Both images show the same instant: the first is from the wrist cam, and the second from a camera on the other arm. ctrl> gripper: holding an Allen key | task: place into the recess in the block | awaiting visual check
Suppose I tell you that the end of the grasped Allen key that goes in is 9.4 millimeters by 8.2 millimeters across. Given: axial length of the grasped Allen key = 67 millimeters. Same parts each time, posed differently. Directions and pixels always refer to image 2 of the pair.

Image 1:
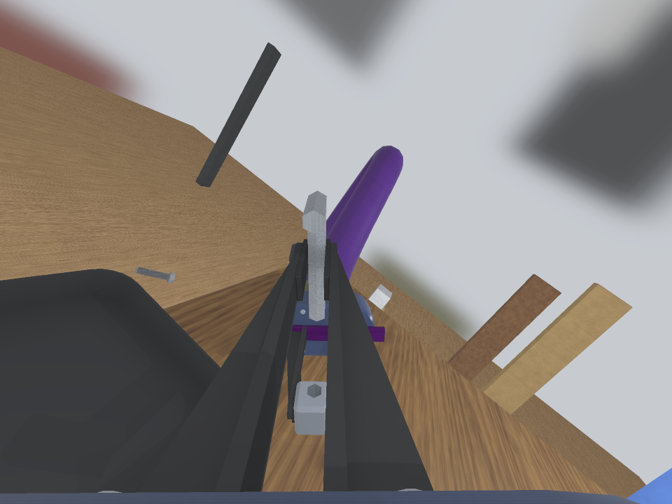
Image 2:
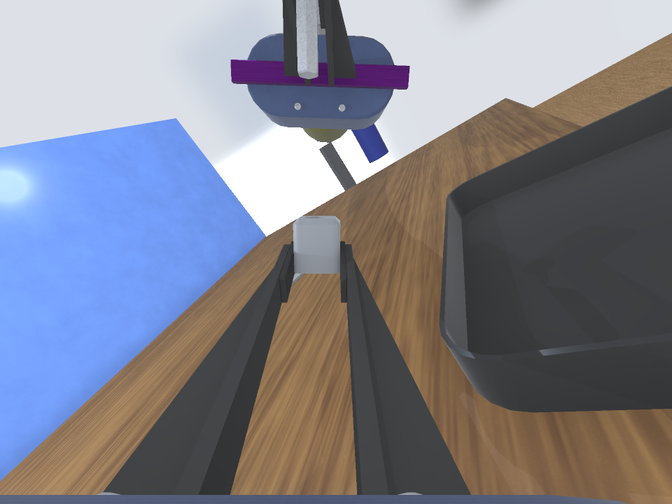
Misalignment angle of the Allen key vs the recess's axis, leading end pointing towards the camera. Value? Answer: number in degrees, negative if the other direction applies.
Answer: 0
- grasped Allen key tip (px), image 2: x=308, y=75
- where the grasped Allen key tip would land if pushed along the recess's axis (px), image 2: x=310, y=217

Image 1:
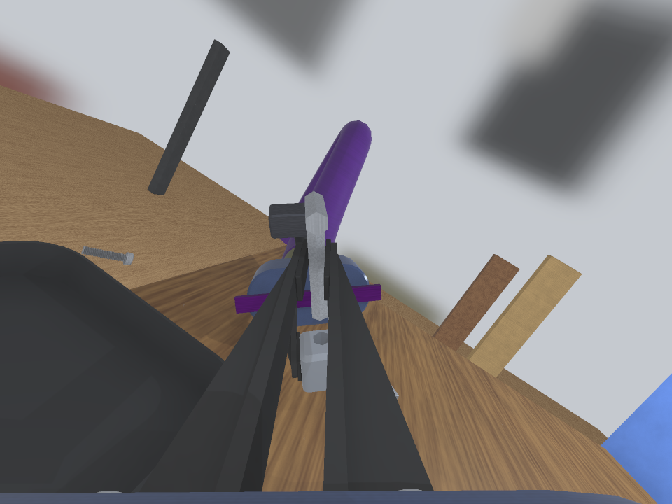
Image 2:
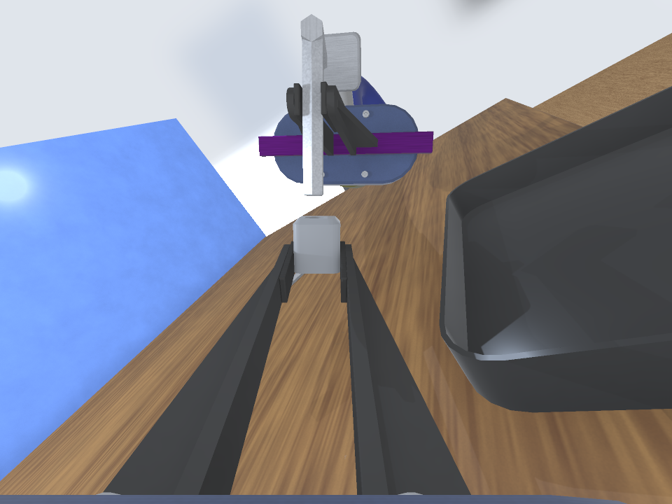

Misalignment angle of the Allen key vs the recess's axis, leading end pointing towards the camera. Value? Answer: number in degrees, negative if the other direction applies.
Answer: +1
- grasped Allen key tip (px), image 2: x=313, y=195
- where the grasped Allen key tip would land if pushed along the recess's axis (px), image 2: x=313, y=218

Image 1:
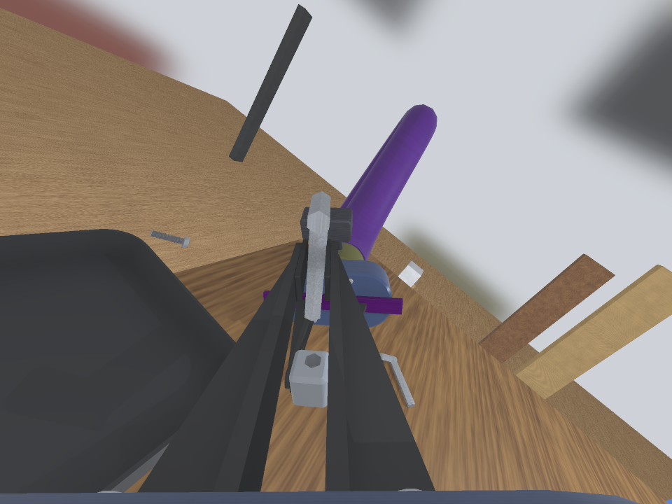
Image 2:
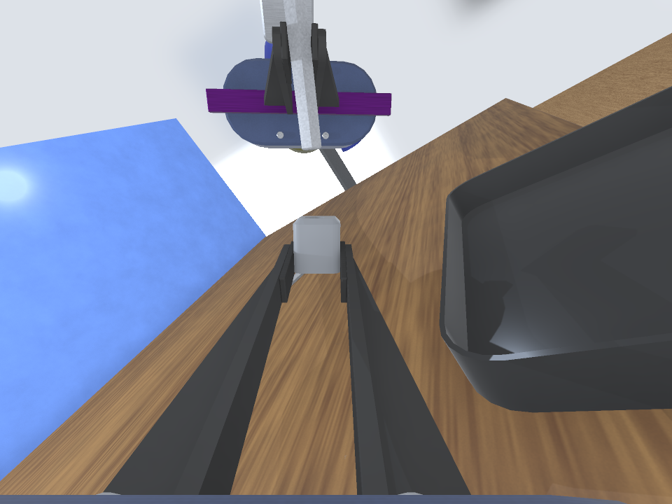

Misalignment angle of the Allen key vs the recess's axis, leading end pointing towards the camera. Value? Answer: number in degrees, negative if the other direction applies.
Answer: -5
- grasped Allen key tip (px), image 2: x=311, y=149
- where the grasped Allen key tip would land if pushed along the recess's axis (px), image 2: x=312, y=218

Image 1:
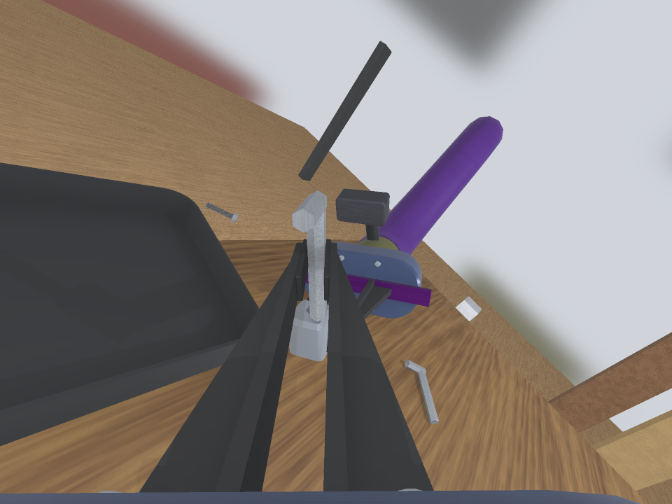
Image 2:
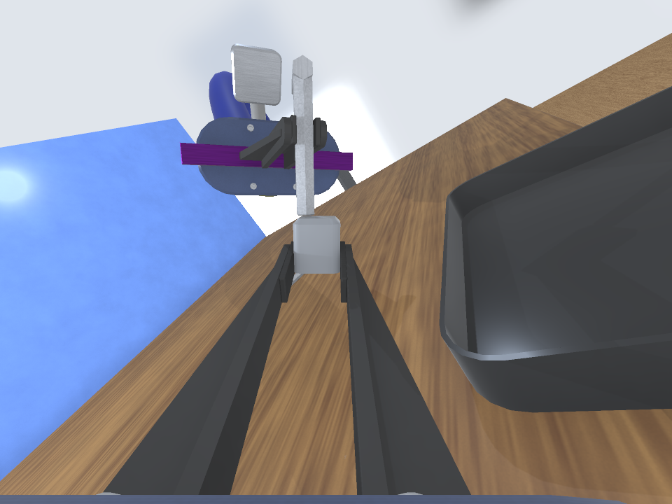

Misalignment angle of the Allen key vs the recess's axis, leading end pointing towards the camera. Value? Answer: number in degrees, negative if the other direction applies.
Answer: 0
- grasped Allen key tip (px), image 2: x=305, y=215
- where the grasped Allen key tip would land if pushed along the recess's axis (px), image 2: x=305, y=216

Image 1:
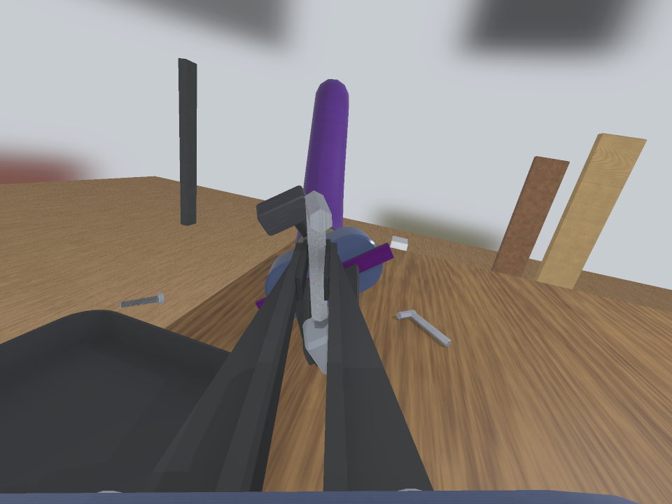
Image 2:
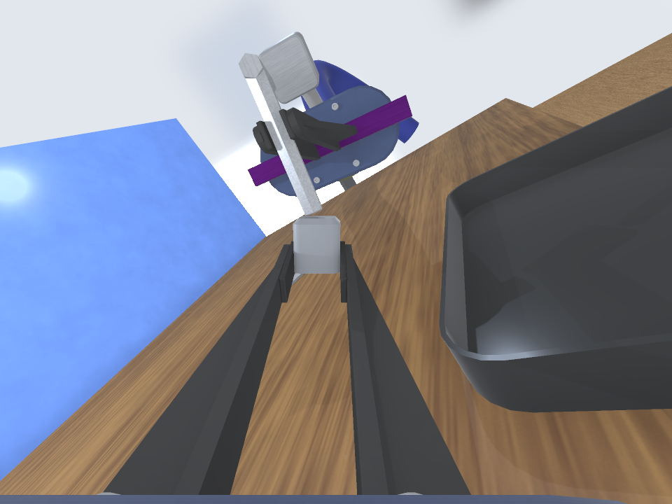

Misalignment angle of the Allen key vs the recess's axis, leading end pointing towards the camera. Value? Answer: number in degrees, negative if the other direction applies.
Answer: -1
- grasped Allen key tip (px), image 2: x=314, y=212
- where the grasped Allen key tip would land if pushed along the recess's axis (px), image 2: x=314, y=217

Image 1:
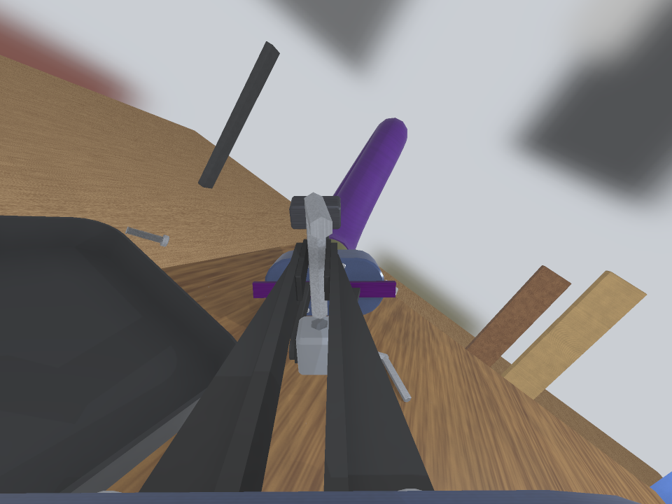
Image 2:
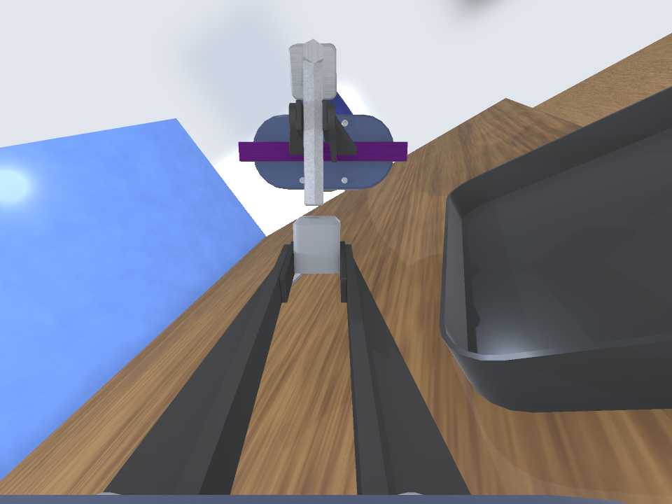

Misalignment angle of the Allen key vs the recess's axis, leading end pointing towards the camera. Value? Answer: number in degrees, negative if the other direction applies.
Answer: +4
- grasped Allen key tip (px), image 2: x=313, y=205
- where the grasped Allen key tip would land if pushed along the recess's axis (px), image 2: x=314, y=217
